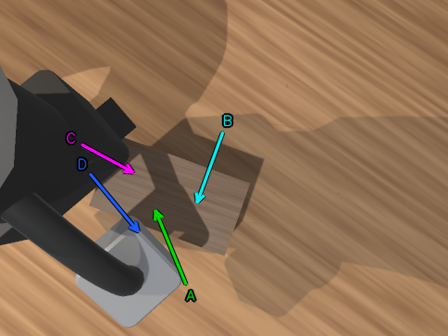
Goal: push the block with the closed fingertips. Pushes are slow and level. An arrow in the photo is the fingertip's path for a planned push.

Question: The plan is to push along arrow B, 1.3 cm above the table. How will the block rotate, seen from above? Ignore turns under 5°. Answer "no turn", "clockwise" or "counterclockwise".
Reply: clockwise
